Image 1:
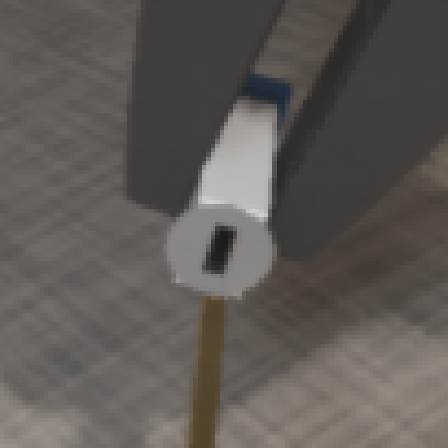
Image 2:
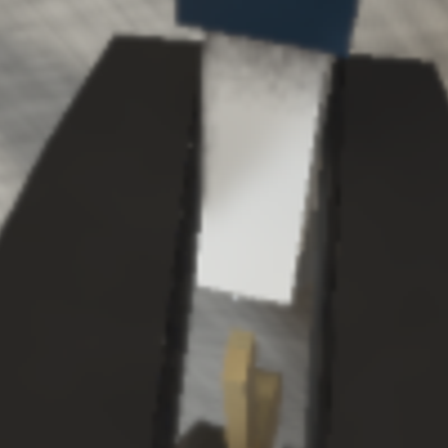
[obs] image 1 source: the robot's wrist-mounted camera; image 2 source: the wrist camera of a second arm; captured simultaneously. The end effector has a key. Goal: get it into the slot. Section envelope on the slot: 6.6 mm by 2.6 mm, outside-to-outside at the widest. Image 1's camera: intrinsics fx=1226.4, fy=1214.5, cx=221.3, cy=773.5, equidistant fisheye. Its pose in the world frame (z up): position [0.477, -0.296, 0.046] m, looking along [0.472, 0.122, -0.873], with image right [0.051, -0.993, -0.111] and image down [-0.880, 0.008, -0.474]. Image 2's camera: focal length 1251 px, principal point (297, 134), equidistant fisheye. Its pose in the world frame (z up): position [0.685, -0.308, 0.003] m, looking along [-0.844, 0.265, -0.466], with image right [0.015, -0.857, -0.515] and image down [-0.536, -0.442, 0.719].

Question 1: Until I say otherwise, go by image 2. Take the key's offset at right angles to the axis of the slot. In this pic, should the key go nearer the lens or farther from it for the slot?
Farther
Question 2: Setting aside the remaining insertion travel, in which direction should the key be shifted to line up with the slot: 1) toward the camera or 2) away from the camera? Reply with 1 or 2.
2
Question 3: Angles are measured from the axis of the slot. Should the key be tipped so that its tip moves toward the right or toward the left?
Its tip should move toward the right.
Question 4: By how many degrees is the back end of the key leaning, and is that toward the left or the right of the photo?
3°, toward the right.
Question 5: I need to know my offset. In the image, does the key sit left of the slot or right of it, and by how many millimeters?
Left of it, 1 mm
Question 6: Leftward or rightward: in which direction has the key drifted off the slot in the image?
Leftward
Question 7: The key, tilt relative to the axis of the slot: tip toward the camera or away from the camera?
Toward
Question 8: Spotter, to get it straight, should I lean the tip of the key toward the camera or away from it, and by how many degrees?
Away from the camera, 6°
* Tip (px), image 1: (211, 302)
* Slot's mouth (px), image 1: (219, 250)
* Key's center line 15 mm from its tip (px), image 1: (202, 399)
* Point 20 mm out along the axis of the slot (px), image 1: (206, 346)
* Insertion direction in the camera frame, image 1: [0.06, -0.81, 0.58]
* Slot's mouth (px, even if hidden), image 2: (256, 238)
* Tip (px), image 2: (240, 339)
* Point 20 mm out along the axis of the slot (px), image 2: (246, 350)
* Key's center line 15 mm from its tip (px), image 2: (243, 396)
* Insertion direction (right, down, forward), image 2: [0.08, -0.62, -0.78]
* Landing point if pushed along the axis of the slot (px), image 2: (247, 256)
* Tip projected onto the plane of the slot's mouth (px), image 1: (220, 235)
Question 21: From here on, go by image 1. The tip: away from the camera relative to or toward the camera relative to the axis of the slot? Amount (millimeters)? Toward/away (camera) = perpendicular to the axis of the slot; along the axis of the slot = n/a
2 mm toward
